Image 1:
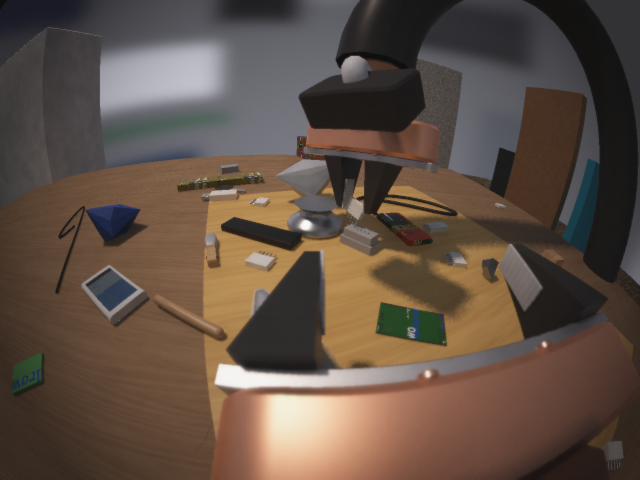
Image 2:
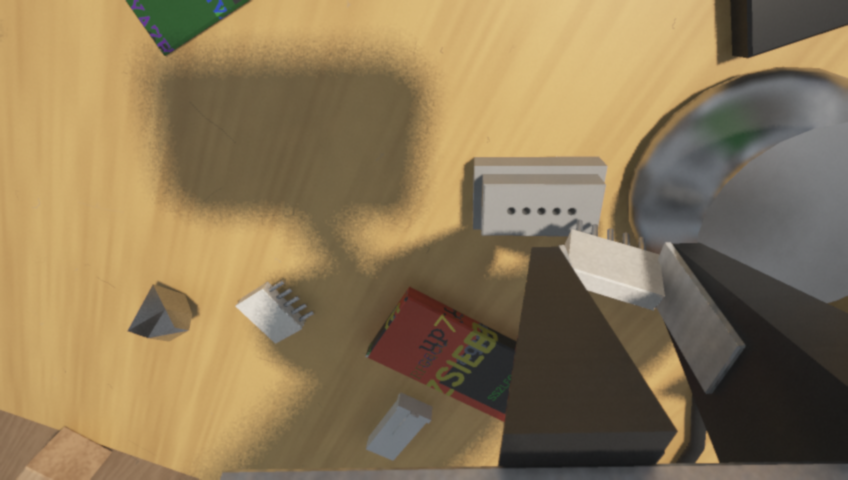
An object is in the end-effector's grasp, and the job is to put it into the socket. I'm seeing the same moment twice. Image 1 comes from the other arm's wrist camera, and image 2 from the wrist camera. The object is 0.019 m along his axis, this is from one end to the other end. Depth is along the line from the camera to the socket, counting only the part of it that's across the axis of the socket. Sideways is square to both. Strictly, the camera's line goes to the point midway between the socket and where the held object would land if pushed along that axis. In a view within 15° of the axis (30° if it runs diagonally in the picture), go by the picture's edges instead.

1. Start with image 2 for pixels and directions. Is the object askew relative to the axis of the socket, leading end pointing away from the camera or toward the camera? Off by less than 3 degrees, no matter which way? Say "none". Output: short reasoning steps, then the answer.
Leading end at (610, 230)
10 mm back along its center line: (610, 258)
If it were straight, that would be at (624, 252)
The difference has a component of 1.7 px away from the camera
At about 3.94 px/mm, that's 1.7 / 3.94 = 0.4 mm
Its rear end leans asin(0.4 / 10) = 2° that way, so its leading end points toward the camera
Answer: none
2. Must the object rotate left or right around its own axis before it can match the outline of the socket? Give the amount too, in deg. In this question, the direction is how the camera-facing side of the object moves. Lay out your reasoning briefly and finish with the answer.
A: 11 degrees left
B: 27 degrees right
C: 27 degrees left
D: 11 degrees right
Across its leading end, its midline runs from (577, 221) to (644, 240)
Matched to the socket, that would run from (575, 225) to (646, 235)
So it's rolled about 11° right
Answer: A
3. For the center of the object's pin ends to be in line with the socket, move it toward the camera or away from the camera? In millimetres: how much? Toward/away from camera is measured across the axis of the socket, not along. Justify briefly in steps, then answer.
Image 2: leading end at (610, 230), socket at (541, 211)
Image 1: leading end at (349, 220), socket at (361, 230)
Let g be the gap along the axis, d the offset away from image 2's camera, and s the offset to the right in image 2
s ≈ 11.6 mm
In image 2 it looks 9.5 mm out along the axis: 0.45 g + 0.89 d - 0.11 s = 9.5
In image 1 it looks 7.1 mm out along the axis: 0.9 g + 0.44 d - 0.01 s = 7.1
Solving: g = 2.8 mm, d = 10.7 mm
Answer: 10.7 mm toward
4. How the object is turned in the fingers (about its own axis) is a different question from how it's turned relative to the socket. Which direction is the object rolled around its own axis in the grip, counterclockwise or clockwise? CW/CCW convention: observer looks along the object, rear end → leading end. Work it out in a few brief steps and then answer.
Across its leading end, its midline runs from (577, 221) to (644, 240)
Square in the fingers, that would run from (575, 225) to (646, 236)
So it's rolled about 9° clockwise
Answer: clockwise
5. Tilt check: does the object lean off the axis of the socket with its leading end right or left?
right
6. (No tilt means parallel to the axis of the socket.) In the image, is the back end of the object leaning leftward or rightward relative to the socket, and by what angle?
Leftward, 18°
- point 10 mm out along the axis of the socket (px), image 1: (363, 219)
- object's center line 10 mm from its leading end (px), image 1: (354, 211)
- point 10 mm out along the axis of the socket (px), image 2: (548, 231)
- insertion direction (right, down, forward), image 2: [0.09, -0.48, 0.87]
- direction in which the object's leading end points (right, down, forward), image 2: [0.32, -0.62, 0.72]
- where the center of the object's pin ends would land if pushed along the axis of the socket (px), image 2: (606, 225)
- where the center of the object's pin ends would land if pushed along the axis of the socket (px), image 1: (349, 223)
